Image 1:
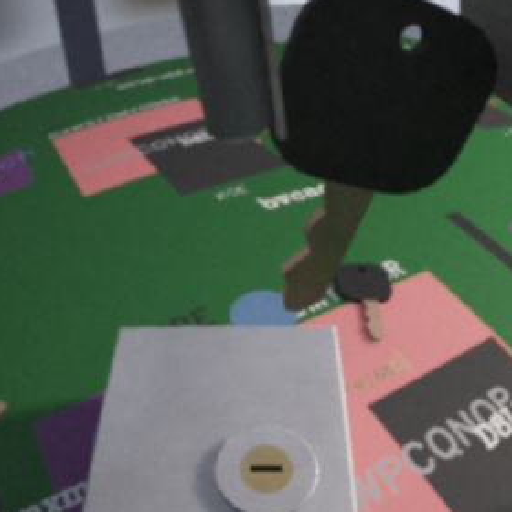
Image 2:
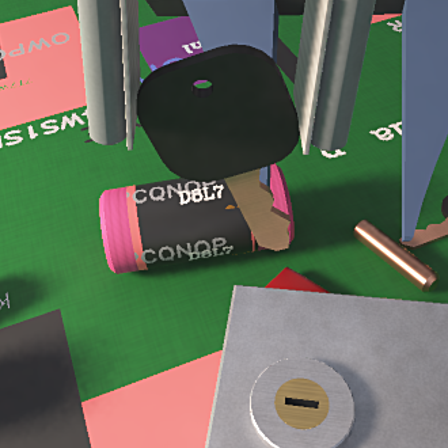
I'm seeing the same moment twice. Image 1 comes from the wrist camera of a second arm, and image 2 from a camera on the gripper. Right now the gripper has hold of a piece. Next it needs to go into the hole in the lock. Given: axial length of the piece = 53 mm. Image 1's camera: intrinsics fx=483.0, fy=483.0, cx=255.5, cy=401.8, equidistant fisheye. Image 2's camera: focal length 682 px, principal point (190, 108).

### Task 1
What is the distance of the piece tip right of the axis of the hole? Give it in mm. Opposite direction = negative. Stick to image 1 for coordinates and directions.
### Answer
+4
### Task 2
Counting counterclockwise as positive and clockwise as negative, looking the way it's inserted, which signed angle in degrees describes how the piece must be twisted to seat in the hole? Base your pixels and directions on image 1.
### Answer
-10°
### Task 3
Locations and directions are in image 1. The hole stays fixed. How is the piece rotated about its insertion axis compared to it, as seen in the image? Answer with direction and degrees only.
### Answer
counterclockwise 10 degrees
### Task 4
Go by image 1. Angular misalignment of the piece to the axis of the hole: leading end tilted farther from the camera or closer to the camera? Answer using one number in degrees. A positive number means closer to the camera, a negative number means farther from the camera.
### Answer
+4
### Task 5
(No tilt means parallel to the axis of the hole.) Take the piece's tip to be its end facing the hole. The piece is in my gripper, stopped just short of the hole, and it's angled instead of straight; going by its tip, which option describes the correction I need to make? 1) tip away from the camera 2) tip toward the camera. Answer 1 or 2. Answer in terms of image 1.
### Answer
1
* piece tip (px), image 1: (291, 307)
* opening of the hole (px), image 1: (266, 468)
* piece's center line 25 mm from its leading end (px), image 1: (347, 180)
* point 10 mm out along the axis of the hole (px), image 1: (266, 451)
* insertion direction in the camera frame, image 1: [0.01, 0.56, 0.83]
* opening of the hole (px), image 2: (301, 403)
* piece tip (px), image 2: (282, 246)
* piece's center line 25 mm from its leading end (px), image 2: (243, 168)
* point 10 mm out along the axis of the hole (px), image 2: (301, 382)
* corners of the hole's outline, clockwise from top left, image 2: (285, 397), (318, 401), (318, 408), (284, 404)
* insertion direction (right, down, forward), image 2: [0.11, 0.80, 0.60]
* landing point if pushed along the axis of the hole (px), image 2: (289, 398)
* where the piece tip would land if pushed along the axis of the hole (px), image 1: (279, 471)
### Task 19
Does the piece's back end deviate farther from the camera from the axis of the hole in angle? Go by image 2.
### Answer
no
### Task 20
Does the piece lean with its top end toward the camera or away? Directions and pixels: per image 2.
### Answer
toward
